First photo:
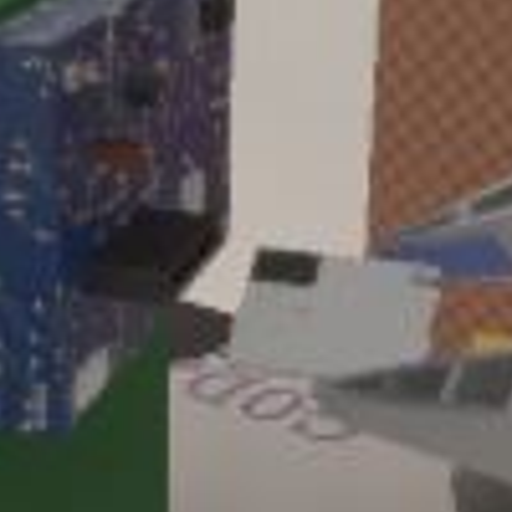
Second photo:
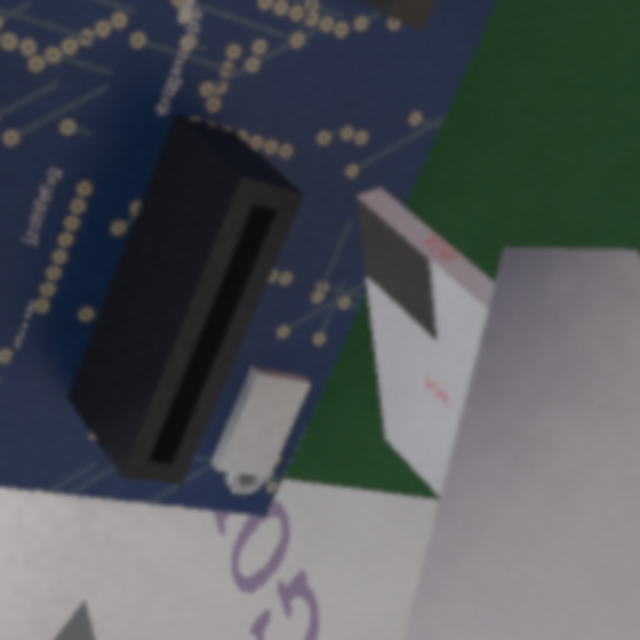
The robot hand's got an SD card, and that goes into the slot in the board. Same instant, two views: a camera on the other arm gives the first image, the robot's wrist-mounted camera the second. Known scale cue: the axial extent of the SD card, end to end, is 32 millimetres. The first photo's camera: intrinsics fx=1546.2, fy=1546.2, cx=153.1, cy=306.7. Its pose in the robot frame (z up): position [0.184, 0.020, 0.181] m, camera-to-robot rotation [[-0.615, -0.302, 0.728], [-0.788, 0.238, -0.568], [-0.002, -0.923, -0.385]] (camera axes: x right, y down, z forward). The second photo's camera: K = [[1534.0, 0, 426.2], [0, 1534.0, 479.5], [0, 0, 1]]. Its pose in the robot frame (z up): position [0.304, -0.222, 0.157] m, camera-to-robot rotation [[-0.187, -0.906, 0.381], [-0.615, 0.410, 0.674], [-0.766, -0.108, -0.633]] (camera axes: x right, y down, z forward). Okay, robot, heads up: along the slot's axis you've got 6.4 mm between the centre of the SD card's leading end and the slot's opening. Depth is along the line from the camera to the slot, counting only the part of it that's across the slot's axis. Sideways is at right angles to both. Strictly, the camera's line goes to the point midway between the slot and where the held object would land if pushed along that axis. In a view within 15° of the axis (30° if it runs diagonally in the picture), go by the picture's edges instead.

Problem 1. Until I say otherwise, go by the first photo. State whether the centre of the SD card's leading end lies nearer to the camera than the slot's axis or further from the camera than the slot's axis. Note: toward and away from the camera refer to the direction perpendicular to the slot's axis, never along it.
further

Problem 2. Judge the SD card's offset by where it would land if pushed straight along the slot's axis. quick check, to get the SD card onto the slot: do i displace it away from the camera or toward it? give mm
toward the camera, 10.7 mm

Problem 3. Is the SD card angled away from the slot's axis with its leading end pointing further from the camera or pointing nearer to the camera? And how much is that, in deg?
0°

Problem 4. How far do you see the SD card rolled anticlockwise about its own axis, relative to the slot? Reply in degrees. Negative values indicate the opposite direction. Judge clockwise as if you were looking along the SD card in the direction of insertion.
33

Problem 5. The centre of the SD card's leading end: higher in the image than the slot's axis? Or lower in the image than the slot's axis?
lower

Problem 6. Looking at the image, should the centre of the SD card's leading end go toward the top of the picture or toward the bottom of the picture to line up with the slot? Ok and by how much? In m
0.0069 m up
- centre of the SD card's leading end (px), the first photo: (241, 305)
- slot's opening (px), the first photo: (193, 258)
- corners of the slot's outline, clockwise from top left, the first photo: (214, 227), (214, 240), (170, 291), (170, 277)
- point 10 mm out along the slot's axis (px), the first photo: (252, 265)
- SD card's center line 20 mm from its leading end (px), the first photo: (358, 320)
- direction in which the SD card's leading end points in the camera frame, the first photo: [-0.95, -0.12, 0.29]
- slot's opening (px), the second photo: (210, 339)
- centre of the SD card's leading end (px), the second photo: (382, 319)
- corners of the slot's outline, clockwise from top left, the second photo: (252, 203), (278, 209), (172, 465), (147, 462)
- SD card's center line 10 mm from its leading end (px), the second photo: (443, 377)
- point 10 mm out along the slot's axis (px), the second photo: (261, 398)
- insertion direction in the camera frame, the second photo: [-0.50, -0.53, 0.69]
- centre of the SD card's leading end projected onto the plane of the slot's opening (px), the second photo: (346, 285)
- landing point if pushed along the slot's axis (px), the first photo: (205, 301)
